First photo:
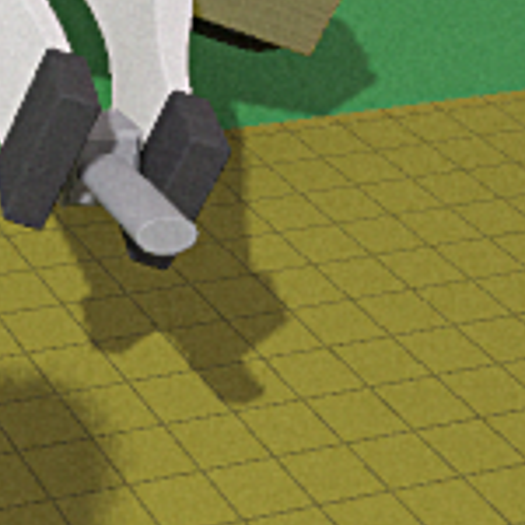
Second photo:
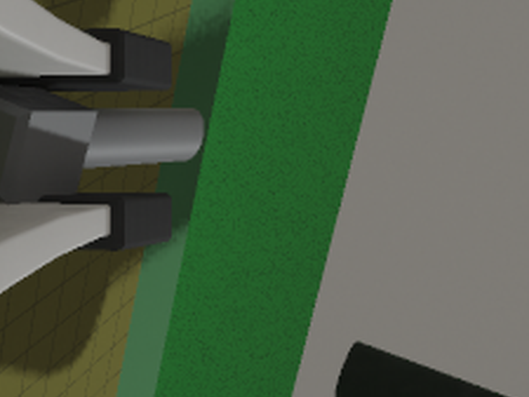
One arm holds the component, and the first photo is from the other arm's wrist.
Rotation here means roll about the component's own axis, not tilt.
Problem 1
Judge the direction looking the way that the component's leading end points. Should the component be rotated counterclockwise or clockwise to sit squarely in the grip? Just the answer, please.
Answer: Counterclockwise
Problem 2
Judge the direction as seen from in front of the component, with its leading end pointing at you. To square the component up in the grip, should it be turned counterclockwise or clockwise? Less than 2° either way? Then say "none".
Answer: Clockwise
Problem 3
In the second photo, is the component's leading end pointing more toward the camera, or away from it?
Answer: Away
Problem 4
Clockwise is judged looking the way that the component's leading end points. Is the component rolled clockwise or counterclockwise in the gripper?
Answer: Clockwise
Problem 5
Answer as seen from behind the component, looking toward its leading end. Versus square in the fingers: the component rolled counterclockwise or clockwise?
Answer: Clockwise
